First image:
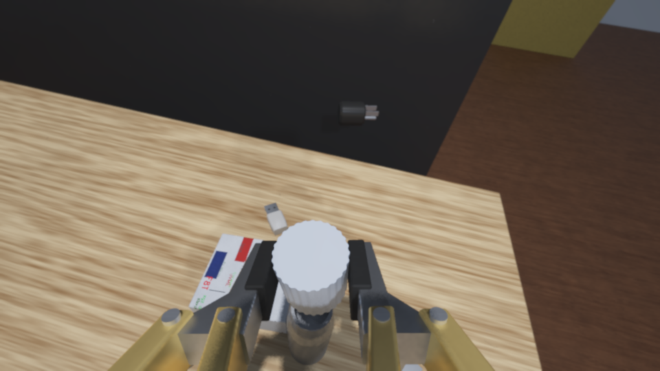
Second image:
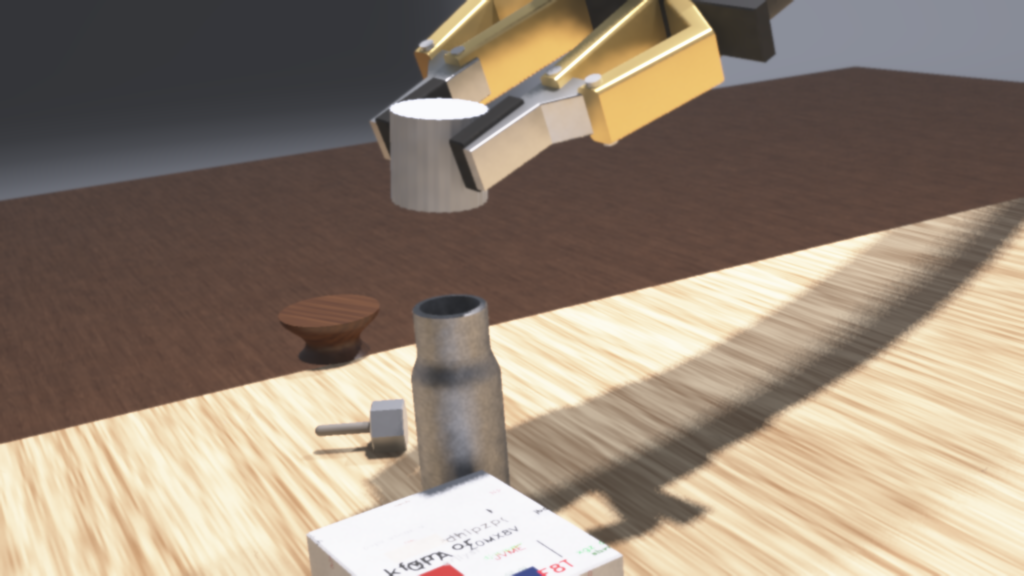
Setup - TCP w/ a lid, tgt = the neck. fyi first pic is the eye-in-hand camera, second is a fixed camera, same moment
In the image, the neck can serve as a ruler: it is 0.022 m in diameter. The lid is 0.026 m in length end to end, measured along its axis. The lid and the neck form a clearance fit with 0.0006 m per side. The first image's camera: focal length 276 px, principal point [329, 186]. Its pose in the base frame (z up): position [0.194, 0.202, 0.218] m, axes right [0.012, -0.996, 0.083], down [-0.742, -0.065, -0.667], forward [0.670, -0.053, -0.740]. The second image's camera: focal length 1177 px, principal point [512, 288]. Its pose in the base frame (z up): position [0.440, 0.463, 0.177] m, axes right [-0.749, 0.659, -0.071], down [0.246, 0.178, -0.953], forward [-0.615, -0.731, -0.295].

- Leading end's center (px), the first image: [315, 281]
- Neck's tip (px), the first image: [311, 307]
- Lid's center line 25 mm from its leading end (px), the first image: [310, 253]
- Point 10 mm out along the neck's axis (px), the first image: [312, 300]
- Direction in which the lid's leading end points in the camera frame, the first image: [0.02, 0.65, 0.76]
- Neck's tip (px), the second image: [449, 305]
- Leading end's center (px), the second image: [439, 198]
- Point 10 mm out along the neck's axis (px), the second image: [446, 272]
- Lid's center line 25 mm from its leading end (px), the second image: [439, 112]
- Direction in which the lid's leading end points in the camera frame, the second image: [-0.02, 0.94, 0.35]
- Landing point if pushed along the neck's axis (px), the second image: [449, 305]
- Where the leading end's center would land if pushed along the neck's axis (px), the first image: [312, 307]
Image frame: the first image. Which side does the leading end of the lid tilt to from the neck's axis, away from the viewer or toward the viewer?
Away
